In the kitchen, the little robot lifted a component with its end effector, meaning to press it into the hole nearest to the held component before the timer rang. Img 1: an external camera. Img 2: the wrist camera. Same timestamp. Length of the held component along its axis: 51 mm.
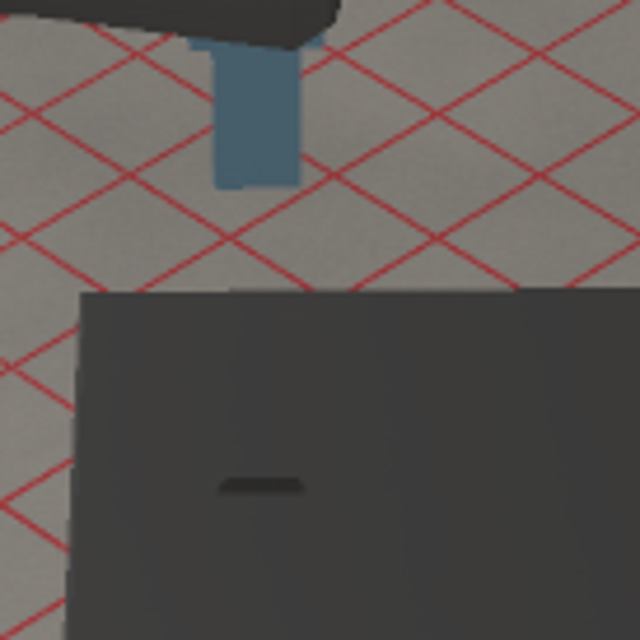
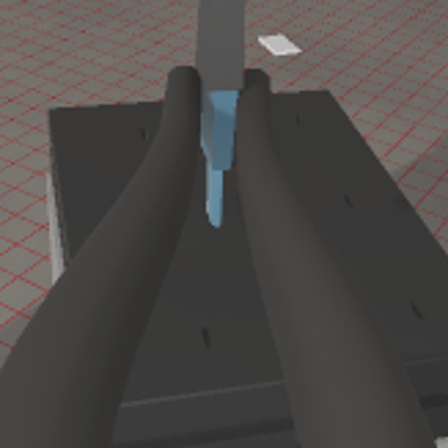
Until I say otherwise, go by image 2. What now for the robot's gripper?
It's lined up and straight, so slide it straight in.
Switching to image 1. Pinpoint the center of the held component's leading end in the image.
[257, 183]
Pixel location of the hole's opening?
[262, 485]
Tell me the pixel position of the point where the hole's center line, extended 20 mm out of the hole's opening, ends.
[259, 235]
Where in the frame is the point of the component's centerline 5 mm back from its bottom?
[257, 116]
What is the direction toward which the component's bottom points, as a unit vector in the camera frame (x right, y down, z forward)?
[0.03, 0.69, 0.72]
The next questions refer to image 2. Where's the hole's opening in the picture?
[208, 337]
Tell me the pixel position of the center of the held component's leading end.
[213, 217]
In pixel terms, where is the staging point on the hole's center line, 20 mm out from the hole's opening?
[212, 238]
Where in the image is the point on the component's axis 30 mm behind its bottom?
[220, 37]
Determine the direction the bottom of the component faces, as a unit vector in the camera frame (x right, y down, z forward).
[-0.05, 0.88, 0.47]
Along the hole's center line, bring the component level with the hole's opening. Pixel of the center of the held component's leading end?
[208, 338]
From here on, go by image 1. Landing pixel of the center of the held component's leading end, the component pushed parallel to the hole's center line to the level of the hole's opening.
[261, 485]
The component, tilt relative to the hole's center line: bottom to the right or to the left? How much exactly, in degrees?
0°
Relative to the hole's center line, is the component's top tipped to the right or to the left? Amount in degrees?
0°
